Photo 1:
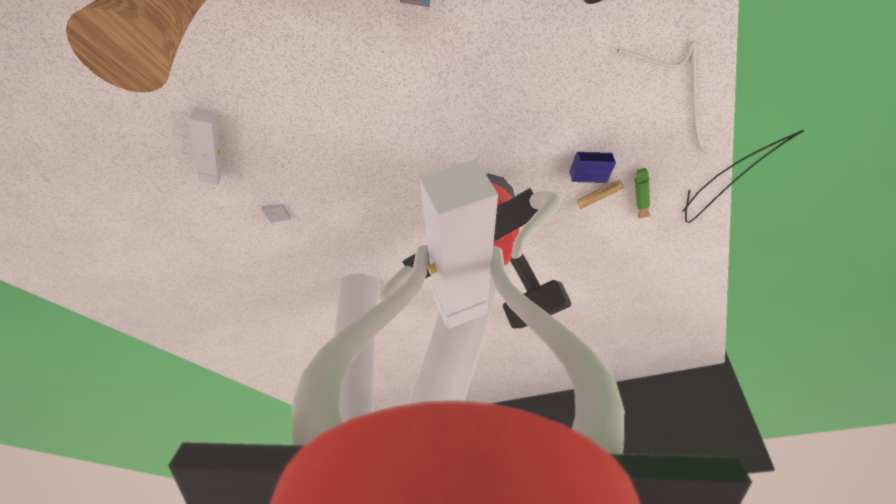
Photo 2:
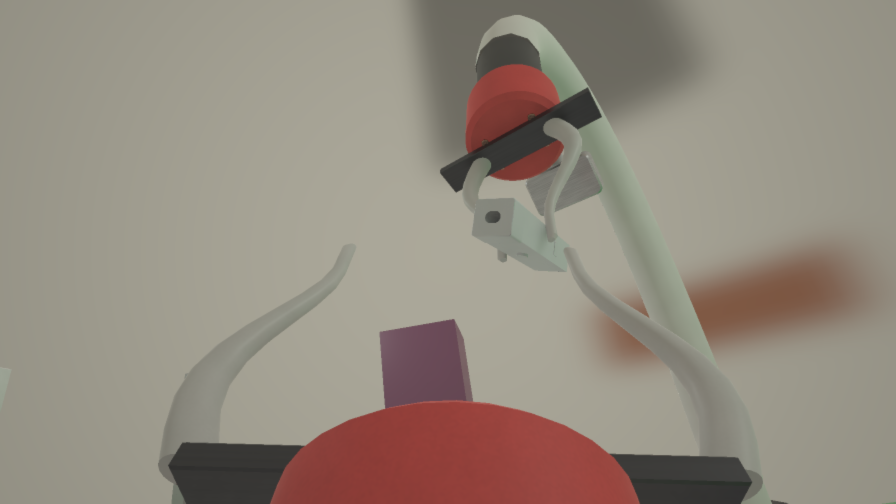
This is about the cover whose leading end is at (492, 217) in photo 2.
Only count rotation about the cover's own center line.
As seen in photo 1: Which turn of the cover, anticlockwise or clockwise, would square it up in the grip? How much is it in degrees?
24° clockwise
